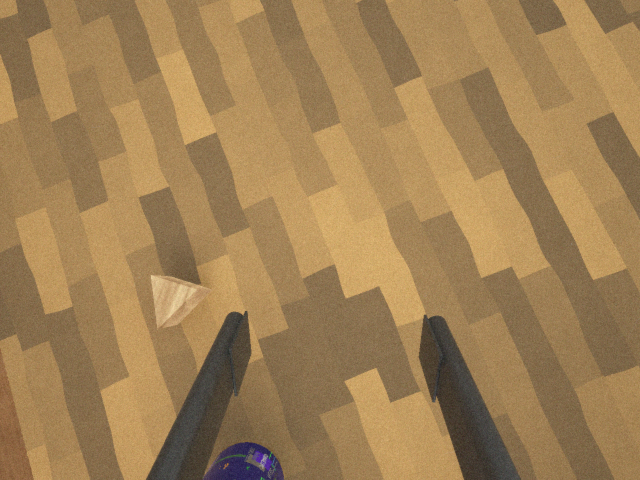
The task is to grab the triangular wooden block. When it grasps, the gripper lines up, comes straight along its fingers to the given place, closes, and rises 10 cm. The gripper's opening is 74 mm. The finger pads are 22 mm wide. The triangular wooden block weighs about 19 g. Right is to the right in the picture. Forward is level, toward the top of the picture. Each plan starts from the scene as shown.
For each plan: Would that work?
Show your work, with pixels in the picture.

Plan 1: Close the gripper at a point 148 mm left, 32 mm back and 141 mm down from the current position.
Open fingertips: (111, 350) and (199, 352)
Their height above the table: 35 mm
Way in: clear.
Between the pads: nothing. They close 18 mm short of it.
Answer: No.

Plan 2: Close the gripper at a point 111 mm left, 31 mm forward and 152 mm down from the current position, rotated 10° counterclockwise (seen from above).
Open fingertips: (165, 282) and (249, 269)
Their height above the table: 25 mm
Way in: a finger hits the triangular wooden block at (160, 306).
Answer: No.
